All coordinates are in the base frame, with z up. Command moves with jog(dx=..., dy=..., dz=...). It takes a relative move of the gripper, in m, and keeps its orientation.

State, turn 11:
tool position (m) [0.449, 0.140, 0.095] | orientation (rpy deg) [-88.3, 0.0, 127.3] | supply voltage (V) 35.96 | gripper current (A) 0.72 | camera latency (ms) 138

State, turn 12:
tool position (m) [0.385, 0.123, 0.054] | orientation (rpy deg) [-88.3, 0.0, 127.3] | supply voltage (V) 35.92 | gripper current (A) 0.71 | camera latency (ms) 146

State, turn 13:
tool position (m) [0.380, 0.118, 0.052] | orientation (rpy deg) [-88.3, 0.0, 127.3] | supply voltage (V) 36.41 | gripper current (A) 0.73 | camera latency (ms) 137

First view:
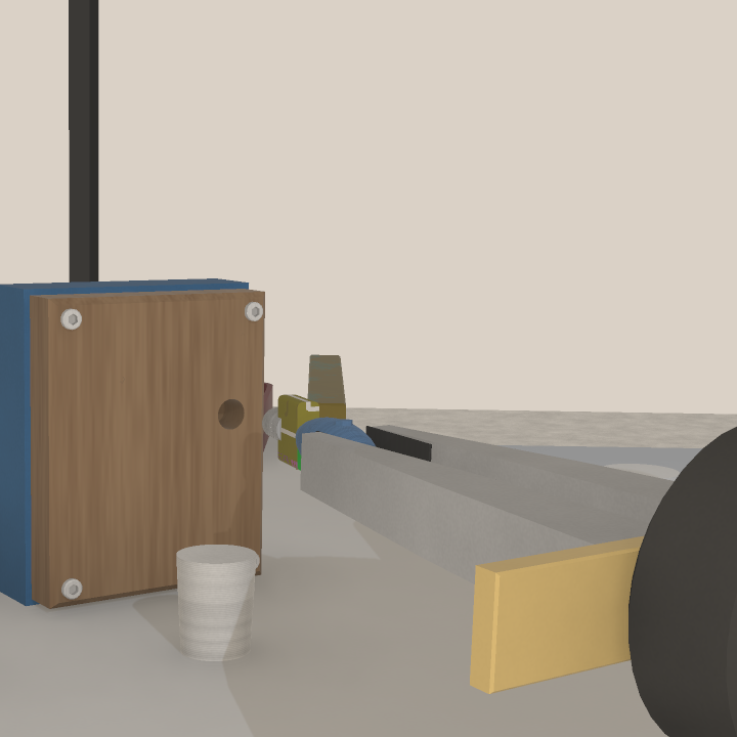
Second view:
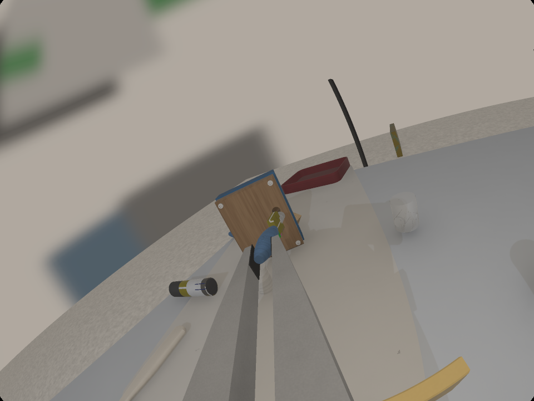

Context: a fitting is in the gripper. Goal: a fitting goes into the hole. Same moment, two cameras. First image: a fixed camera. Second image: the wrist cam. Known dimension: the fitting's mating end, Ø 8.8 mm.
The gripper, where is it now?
[0.380, 0.118, 0.052]

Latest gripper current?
0.73 A

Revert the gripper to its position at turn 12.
jog(dx=0.005, dy=0.005, dz=0.002)
